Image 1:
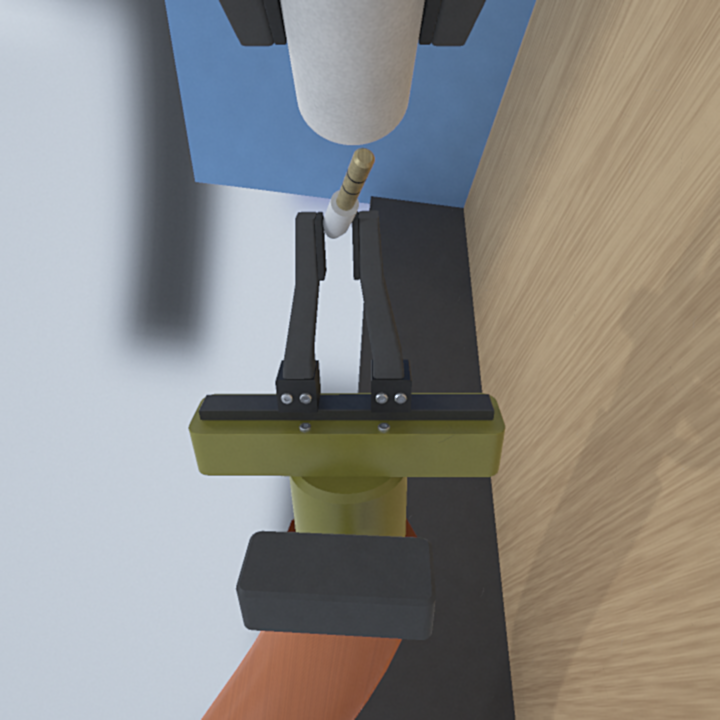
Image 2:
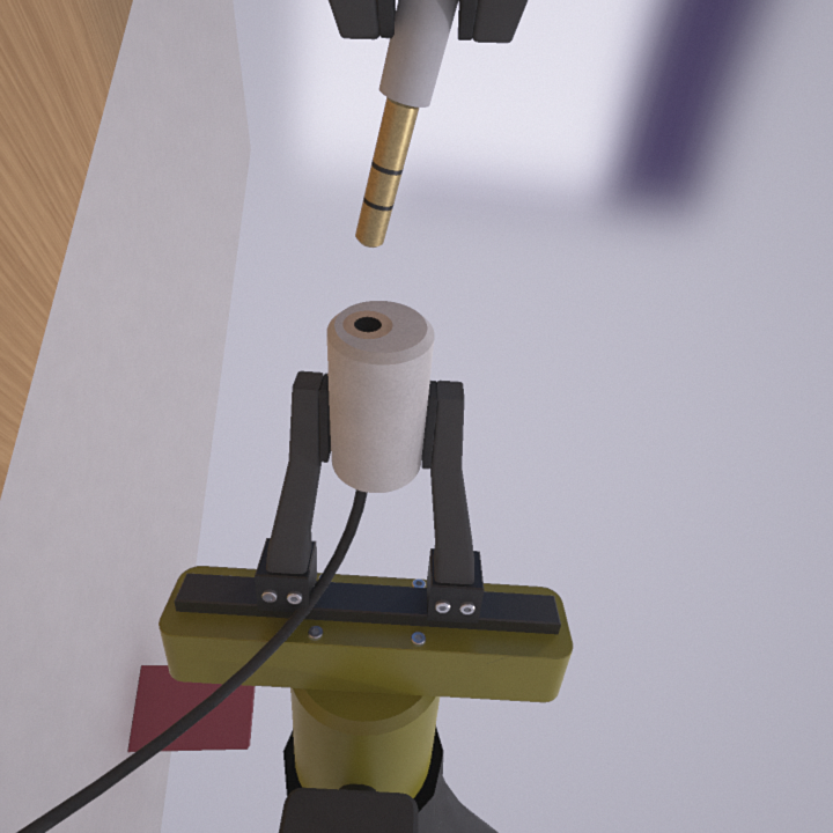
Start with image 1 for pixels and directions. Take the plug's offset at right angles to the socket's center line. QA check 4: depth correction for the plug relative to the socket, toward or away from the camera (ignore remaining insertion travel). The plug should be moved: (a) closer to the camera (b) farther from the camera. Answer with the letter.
b
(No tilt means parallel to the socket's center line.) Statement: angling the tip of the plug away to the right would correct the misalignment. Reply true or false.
false
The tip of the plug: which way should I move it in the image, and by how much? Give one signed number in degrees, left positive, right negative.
12°
